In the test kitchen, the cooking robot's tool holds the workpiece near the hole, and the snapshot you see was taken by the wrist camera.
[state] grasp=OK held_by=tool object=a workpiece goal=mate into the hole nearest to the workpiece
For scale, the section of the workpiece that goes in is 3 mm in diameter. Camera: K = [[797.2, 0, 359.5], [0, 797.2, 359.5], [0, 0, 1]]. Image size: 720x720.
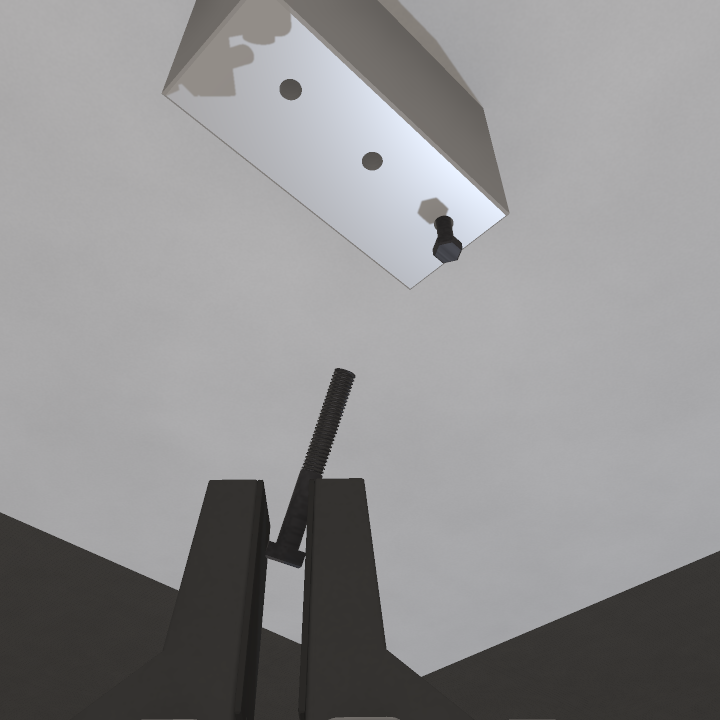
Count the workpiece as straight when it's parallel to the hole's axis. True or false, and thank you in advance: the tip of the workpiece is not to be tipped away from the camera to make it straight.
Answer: False
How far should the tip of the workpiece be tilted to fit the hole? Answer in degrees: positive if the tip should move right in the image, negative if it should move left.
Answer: -18°
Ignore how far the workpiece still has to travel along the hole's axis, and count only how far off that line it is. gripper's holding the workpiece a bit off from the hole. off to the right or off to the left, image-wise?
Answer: to the left
